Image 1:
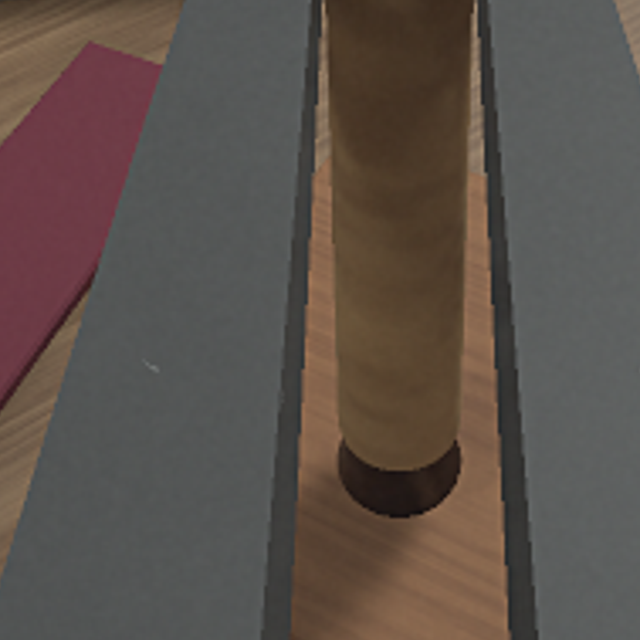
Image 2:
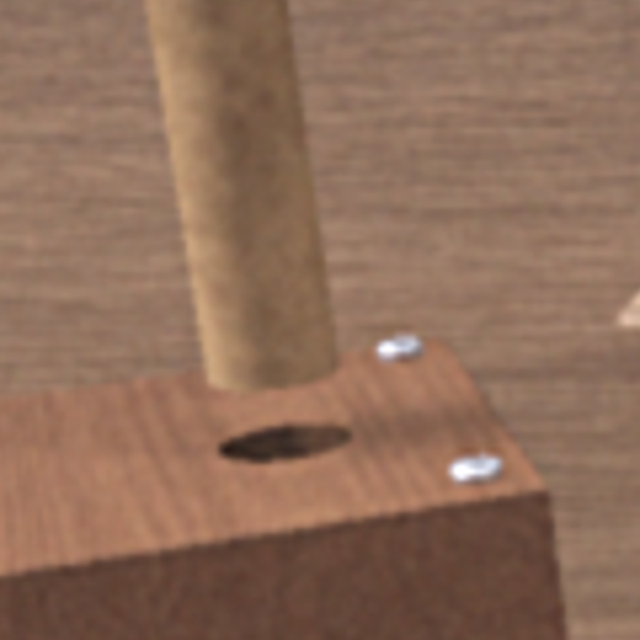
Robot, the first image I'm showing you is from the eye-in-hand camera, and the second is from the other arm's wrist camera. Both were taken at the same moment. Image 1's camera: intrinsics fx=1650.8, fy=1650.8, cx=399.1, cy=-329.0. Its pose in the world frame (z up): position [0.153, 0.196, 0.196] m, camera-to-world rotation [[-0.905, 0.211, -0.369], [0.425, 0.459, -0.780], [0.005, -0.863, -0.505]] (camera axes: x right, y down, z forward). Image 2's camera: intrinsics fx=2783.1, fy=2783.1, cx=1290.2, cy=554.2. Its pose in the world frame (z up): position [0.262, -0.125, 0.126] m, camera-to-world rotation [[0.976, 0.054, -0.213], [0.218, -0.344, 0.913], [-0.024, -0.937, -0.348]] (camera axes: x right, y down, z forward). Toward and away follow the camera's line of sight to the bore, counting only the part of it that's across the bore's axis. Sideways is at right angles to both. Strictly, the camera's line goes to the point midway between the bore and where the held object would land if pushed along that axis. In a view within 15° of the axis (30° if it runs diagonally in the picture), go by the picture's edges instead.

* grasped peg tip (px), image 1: (399, 414)
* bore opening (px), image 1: (399, 459)
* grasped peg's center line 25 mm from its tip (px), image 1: (399, 237)
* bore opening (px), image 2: (285, 442)
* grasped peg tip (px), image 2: (274, 372)
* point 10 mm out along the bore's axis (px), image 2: (270, 343)
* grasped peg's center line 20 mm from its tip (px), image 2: (243, 167)
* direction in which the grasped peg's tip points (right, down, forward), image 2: [0.02, 0.94, 0.35]
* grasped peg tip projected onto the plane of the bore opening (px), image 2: (285, 442)
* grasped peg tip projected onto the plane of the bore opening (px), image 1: (399, 459)
